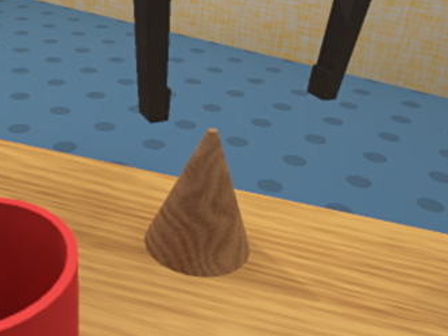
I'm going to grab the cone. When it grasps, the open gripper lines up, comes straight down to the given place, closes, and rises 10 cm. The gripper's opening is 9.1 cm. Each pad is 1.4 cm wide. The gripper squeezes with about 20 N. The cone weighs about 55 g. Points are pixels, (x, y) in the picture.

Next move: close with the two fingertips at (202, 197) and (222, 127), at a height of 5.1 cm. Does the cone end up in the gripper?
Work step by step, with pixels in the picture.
Way in: clear.
The fingers overlap it by 2.5 cm from their tips.
Width at the pads: 2.4 cm
Once gripped, the pads press on it about 20° from head-on.
Weight: about 55 g
Center of mass: (200, 214), 0.2 cm horizontally from the middle of where it's gripped
The pads can hold that.
Answer: Yes
